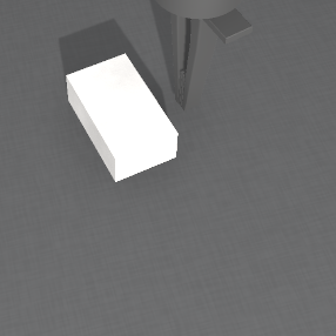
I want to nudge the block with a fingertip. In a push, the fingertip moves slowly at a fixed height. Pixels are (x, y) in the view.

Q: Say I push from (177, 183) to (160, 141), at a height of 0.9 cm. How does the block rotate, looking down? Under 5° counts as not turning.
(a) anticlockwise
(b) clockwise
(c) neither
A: a
